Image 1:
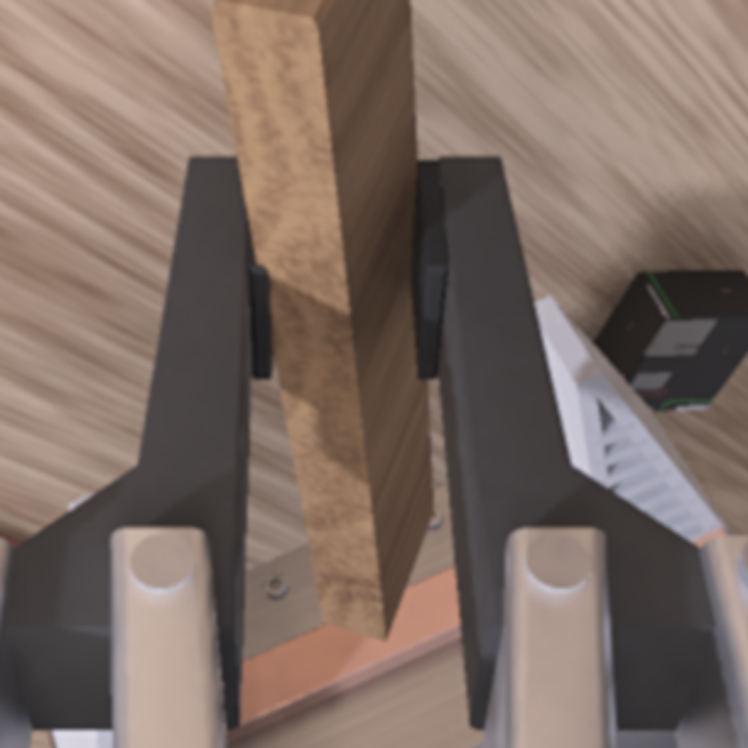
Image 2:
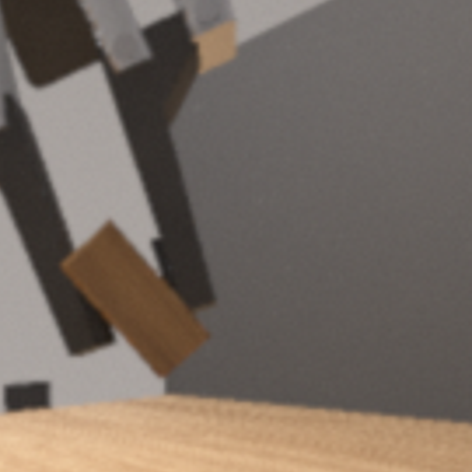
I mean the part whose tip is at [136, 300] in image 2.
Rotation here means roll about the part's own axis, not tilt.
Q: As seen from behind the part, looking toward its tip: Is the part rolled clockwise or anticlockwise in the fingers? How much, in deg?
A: clockwise, 21°

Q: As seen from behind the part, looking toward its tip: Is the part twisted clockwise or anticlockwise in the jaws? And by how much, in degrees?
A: clockwise, 21°
